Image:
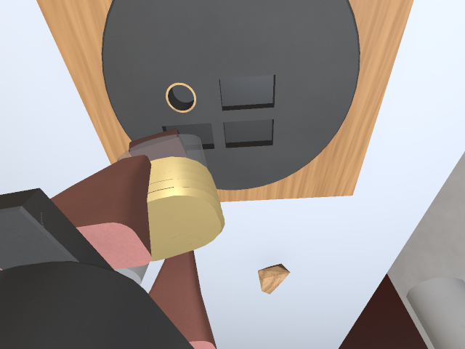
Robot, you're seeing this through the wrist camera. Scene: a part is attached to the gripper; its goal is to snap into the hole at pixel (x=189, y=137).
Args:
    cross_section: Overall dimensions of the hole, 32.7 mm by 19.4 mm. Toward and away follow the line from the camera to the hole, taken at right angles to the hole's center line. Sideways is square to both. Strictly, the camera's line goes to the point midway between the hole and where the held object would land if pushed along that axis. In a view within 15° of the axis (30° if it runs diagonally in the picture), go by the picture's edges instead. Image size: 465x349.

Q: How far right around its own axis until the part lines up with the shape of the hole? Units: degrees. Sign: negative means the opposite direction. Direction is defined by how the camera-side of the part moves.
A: 8

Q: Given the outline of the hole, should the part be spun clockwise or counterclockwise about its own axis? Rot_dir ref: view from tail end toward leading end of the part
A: Clockwise

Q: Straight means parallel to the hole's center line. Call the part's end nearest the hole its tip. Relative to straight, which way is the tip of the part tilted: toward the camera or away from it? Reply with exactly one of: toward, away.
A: toward

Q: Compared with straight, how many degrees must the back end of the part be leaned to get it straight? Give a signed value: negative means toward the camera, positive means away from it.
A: -3°

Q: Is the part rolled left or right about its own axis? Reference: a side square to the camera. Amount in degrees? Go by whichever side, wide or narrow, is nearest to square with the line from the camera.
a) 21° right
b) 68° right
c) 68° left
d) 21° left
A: d

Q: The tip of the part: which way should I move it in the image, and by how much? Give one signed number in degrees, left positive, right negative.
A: -17°

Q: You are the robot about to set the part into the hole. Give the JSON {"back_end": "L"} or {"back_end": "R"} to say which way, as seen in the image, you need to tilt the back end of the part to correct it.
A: {"back_end": "L"}

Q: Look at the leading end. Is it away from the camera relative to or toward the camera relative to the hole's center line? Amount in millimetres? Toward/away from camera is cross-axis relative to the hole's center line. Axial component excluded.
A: Away, 9.3 mm

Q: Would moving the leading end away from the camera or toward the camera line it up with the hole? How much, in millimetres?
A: Toward, 9.3 mm

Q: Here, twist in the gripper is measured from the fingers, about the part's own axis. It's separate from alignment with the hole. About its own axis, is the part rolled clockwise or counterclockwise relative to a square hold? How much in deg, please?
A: Counterclockwise, 1°

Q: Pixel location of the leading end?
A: (158, 144)

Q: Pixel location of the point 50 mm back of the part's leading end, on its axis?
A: (162, 205)

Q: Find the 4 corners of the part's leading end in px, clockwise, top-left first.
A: (130, 141), (175, 127), (184, 147), (143, 159)

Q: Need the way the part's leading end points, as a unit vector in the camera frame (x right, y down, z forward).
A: [-0.24, -0.71, 0.66]

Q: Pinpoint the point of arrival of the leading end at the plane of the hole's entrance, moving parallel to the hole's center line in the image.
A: (161, 139)
